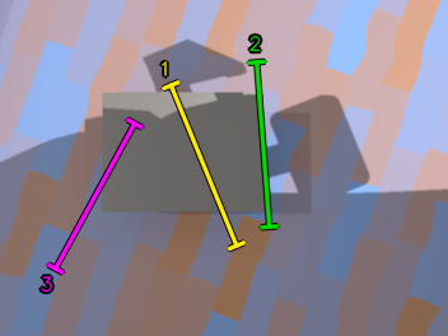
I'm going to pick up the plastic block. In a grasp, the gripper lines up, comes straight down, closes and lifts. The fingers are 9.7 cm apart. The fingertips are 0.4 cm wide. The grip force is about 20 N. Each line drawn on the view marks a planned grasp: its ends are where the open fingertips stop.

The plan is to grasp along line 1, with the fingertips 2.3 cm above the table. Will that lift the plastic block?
Yes.
